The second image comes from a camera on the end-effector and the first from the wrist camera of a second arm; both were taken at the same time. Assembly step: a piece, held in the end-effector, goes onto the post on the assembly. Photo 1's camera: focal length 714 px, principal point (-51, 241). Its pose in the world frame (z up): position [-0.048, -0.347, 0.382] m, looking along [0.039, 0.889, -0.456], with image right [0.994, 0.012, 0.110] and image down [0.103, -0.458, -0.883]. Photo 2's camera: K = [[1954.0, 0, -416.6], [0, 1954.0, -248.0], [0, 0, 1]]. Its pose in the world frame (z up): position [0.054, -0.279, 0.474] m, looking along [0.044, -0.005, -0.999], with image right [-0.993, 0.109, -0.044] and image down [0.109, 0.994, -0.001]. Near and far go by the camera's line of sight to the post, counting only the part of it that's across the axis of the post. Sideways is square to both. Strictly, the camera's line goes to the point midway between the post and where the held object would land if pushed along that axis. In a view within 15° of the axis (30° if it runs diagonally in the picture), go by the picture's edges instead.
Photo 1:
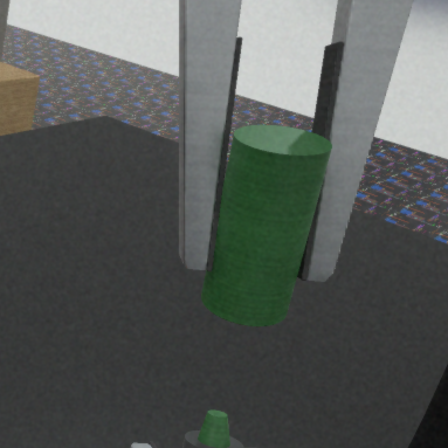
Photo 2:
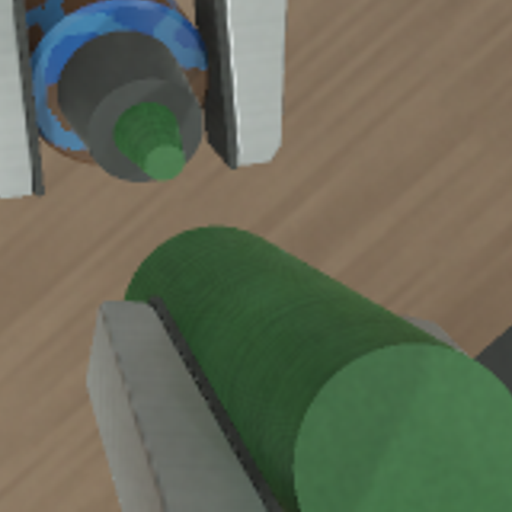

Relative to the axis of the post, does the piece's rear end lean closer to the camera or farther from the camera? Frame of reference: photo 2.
Closer

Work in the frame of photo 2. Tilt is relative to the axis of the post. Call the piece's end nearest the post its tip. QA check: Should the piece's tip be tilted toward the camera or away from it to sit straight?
The tip should be tilted 16° toward the camera.

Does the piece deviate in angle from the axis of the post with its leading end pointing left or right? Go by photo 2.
Left

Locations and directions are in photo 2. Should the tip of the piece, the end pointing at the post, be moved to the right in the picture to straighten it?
Yes

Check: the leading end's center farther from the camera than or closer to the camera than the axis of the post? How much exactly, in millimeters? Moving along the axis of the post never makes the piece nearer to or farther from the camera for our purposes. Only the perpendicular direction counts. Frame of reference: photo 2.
0.1 mm farther
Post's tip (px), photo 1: (217, 413)
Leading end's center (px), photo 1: (242, 304)
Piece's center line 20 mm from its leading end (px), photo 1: (265, 211)
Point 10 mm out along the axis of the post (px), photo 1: (223, 364)
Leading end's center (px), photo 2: (214, 322)
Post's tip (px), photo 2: (164, 163)
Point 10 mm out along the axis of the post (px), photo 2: (200, 223)
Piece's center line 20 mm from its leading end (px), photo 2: (321, 399)
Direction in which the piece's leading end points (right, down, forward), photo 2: [-0.05, 0.02, 1.00]
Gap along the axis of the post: 21.8 mm
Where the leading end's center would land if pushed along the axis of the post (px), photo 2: (134, 179)
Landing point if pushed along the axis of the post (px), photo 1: (228, 411)

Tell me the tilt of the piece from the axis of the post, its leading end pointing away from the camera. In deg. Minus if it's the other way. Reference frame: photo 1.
+19
